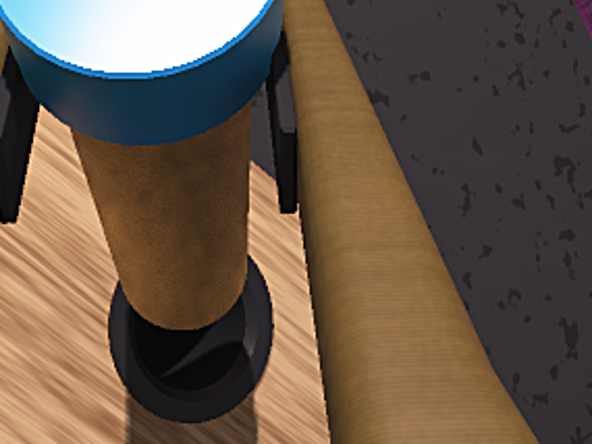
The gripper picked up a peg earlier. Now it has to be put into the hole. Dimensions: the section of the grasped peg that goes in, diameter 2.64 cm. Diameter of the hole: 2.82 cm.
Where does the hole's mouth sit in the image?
(195, 323)

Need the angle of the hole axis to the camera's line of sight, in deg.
27

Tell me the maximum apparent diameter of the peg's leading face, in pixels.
109

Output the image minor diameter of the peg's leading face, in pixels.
107

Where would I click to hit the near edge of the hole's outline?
(137, 320)

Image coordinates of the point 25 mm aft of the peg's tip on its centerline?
(177, 225)

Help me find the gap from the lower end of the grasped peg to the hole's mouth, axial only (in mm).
17.3

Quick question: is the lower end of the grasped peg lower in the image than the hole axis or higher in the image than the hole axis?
Higher

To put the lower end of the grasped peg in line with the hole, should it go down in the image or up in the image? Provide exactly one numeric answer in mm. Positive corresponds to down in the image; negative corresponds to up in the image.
11.3

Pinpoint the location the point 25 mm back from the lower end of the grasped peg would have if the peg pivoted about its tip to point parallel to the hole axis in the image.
(243, 267)

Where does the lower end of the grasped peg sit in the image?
(183, 266)

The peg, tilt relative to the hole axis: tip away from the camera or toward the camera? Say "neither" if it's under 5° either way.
Away

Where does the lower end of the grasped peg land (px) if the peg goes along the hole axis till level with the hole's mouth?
(148, 266)

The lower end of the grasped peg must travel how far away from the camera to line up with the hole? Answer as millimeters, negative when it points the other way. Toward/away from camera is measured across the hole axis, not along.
12.4
